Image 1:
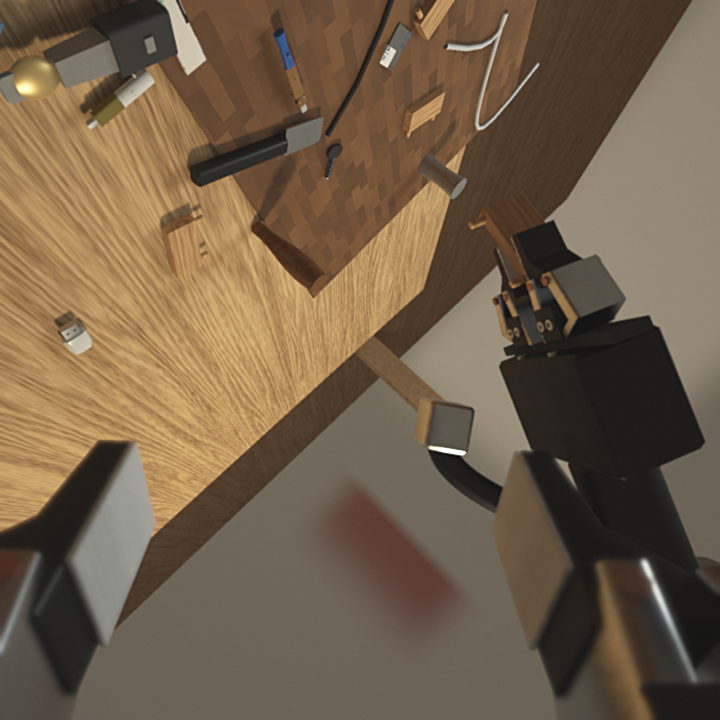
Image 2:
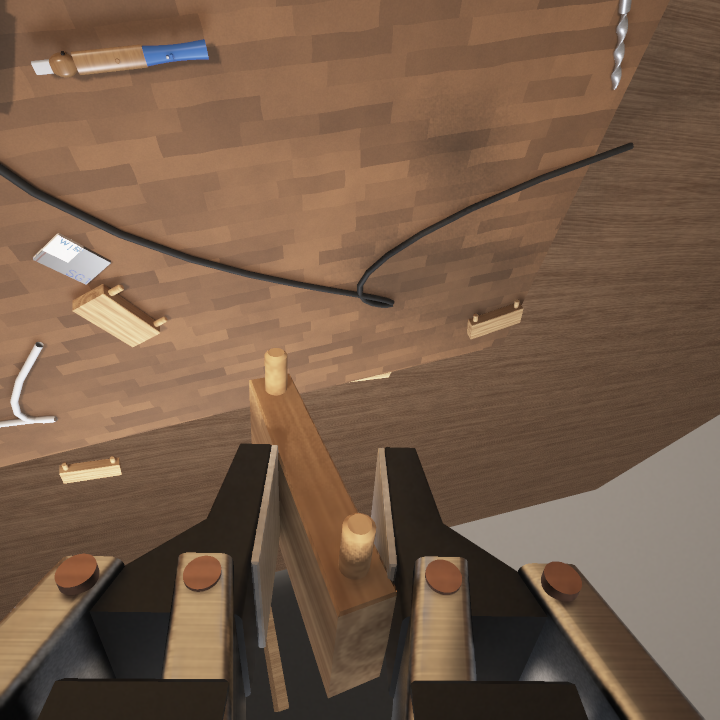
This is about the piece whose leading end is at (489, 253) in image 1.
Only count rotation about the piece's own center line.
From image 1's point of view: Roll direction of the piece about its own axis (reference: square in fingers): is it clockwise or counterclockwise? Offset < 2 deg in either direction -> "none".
counterclockwise

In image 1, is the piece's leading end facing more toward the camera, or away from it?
toward
